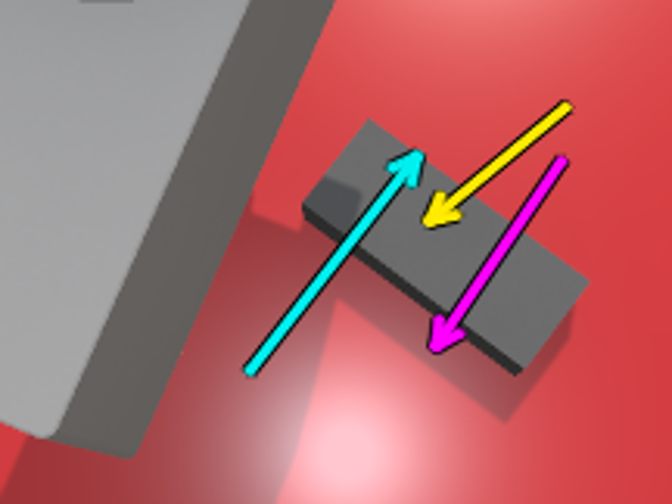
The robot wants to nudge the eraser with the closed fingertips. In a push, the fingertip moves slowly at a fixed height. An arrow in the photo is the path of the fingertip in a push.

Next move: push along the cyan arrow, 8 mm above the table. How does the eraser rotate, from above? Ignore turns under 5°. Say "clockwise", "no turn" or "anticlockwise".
clockwise

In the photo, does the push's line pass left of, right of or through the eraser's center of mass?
Left of it

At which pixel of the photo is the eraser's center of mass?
[442, 248]

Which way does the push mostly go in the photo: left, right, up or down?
up

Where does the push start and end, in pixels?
From [250, 370] to [417, 156]
